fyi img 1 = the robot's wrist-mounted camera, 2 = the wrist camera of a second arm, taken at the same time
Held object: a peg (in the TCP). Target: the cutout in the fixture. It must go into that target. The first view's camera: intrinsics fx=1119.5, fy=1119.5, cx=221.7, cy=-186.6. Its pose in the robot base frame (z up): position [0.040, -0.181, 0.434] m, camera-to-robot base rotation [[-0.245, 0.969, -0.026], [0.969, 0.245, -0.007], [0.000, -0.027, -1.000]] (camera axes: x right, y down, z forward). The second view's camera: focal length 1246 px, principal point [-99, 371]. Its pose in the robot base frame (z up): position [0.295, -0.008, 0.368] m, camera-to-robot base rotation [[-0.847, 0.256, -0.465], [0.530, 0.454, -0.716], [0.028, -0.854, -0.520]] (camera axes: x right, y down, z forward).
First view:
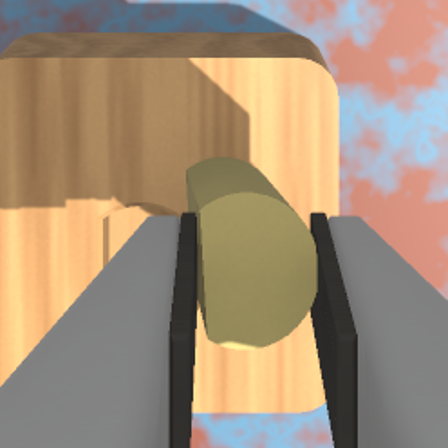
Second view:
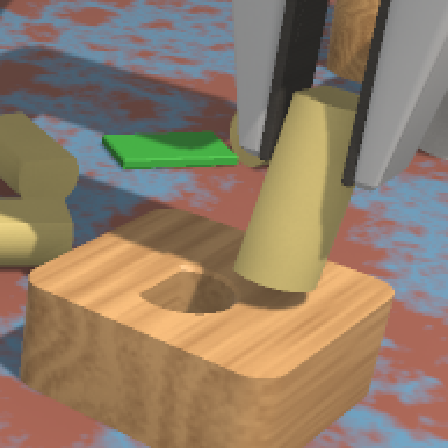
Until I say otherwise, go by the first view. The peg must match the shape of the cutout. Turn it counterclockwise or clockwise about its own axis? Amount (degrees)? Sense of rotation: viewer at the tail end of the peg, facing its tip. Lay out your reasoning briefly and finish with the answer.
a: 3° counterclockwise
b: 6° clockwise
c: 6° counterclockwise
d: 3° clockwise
Across its tip, its midline runs from [175, 221] to [268, 214]
Matched to the cutout, that would run from [175, 219] to [268, 217]
So it's rolled about 3° counterclockwise
Answer: d
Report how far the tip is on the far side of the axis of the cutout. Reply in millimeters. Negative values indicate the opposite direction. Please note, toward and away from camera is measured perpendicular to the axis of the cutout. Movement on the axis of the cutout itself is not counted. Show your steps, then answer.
The first view: tip at [222, 218], cutout at [140, 271]
The second view: tip at [271, 272], cutout at [186, 288]
Let g be the gap along the axis, d the offset away from the first view's camera, and s the offset to the right in the first view
s ≈ 12.5 mm
In the first view it looks -10.3 mm out along the axis: 0.36 g + 0.93 d - 0.08 s = -10.3
In the second view it looks 5.9 mm out along the axis: 0.9 g - 0.37 d - 0.25 s = 5.9
Solving: g = 5.1 mm, d = -12.0 mm
Answer: -12.0
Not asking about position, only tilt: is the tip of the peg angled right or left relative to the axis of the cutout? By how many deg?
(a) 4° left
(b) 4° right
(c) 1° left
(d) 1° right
a
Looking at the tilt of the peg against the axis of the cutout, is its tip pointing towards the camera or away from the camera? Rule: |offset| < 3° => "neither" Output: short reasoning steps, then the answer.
Tip at [222, 218]
30 mm back along its center line: [239, 256]
If it were straight, that would be at [222, 291]
The difference has a component of 35.6 px towards the camera
At about 7.4 px/mm, that's 35.6 / 7.4 = 4.8 mm
Its tail end leans asin(4.8 / 30) = 9° that way, so its tip points away from the camera
Answer: Away
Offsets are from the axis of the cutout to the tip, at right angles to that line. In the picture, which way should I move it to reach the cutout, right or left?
left
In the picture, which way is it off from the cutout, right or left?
right
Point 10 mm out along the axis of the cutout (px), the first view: [136, 295]
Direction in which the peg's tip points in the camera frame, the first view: [-0.08, 0.18, 0.98]
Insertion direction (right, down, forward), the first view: [0.00, 0.03, 1.00]
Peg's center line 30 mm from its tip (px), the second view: [320, 138]
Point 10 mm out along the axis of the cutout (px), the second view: [193, 246]
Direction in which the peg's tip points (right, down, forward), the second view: [-0.19, 0.87, 0.46]
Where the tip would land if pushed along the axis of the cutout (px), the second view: [267, 294]
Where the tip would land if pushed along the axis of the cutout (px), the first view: [222, 207]
